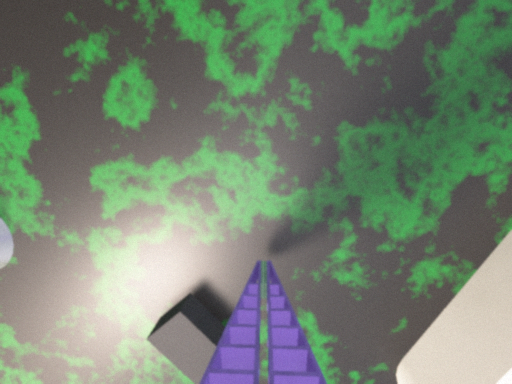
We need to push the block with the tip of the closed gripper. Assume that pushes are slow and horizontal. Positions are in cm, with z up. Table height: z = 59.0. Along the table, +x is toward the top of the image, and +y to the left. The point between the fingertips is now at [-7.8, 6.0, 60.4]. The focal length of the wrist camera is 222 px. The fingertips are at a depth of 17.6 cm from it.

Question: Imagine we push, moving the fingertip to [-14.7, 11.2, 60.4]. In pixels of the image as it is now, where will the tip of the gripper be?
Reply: [202, 338]

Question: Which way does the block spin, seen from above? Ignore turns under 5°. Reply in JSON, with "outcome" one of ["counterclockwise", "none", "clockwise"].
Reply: {"outcome": "none"}
